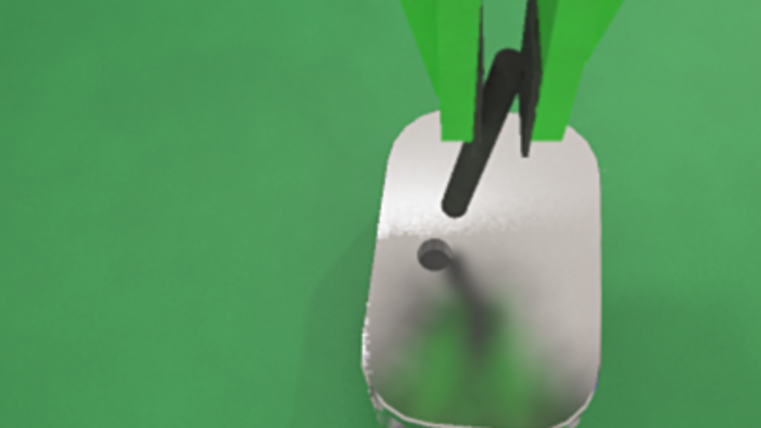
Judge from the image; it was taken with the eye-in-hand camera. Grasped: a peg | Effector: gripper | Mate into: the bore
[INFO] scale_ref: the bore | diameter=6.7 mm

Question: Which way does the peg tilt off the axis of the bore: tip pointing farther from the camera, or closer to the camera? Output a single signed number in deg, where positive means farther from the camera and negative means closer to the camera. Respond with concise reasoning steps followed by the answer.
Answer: Tip at (453, 206)
30 mm back along its center line: (488, 120)
If it were straight, that would be at (455, 123)
The difference has a component of 4.2 px farther from the camera
At about 5.57 px/mm, that's 4.2 / 5.57 = 0.8 mm
Its back end leans asin(0.8 / 30) = 2° that way, so its tip points closer to the camera
So: -2

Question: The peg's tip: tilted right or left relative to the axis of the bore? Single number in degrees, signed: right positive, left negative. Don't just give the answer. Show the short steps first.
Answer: Tip at (453, 206)
30 mm back along its center line: (488, 120)
If it were straight, that would be at (455, 123)
The difference has a component of 32.7 px right
At about 6.48 px/mm, that's 32.7 / 6.48 = 5.0 mm
Its back end leans asin(5.0 / 30) = 10° that way, so its tip points left
So: -10

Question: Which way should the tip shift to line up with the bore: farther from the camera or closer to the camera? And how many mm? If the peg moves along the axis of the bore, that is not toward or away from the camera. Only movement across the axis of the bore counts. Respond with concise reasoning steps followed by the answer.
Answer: Tip at (453, 206), bore at (434, 254)
Gap along the axis ≈ 12.7 mm
Pushed straight in, it lands at (453, 235)
Its miss has a component of 19.6 px farther from the camera
Scale that way ≈ 4.84 px/mm
Offset = 19.6 / 4.84 = 4.0 mm
So: closer, 4.0 mm

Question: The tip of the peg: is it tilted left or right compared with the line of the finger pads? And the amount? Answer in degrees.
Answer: left, 10°
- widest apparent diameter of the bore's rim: 35 px
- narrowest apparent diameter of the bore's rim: 33 px
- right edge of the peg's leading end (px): (464, 207)
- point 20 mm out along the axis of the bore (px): (433, 210)
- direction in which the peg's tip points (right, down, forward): [-0.17, 0.55, 0.82]
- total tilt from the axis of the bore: 10°
